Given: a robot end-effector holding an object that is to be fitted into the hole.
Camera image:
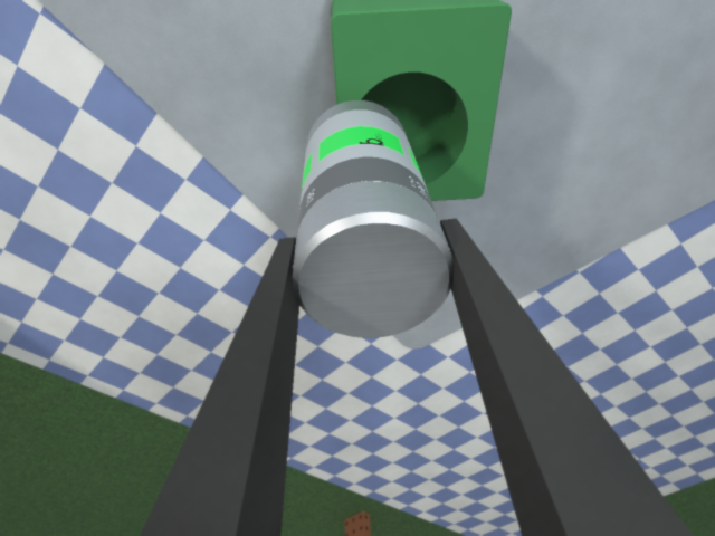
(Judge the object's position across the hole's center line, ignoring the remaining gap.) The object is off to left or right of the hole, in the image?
Left
